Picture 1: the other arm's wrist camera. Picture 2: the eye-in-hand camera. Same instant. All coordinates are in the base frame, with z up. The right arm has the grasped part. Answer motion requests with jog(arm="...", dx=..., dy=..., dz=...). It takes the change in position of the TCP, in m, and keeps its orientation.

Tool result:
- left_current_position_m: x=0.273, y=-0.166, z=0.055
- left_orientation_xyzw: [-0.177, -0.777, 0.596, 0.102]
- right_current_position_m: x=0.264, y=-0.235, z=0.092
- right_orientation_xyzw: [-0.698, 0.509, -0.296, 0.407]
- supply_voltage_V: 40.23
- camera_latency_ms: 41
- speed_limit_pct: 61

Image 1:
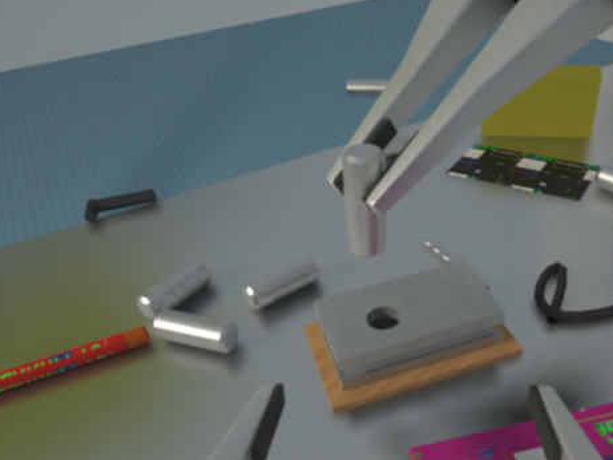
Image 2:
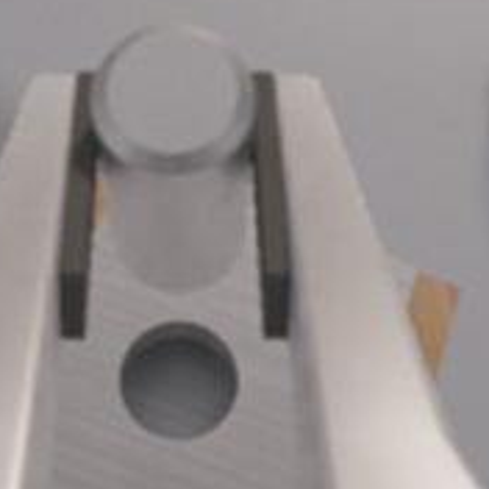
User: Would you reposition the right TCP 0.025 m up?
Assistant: jog(arm="right", dx=0.000, dy=0.000, dz=0.025)
